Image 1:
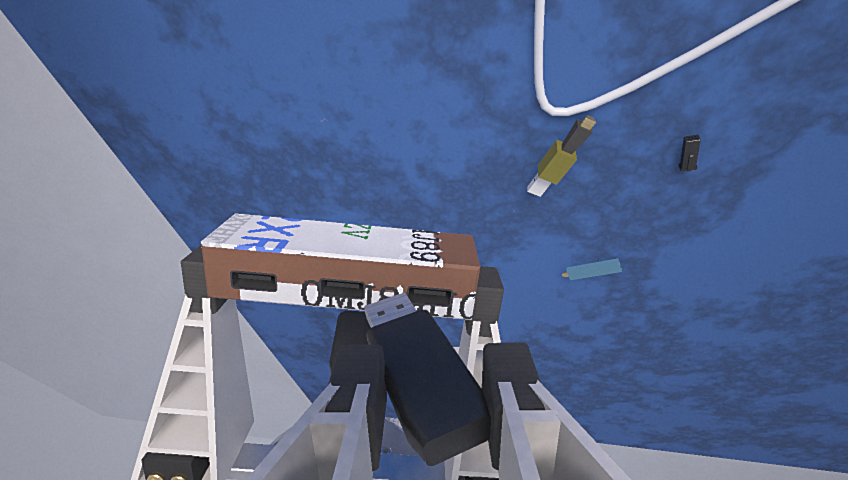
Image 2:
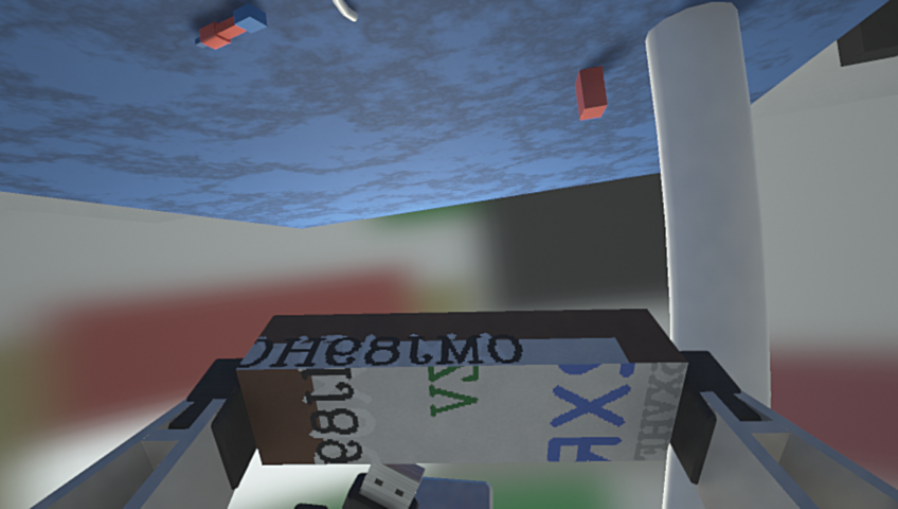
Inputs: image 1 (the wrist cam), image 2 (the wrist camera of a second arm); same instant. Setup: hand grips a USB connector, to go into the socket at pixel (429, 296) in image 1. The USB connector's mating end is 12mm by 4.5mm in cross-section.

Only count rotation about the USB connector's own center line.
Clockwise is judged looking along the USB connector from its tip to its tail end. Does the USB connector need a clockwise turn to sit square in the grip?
No

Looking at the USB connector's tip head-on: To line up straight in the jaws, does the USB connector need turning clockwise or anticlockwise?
Anticlockwise

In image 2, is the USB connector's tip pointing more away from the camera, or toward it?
Toward
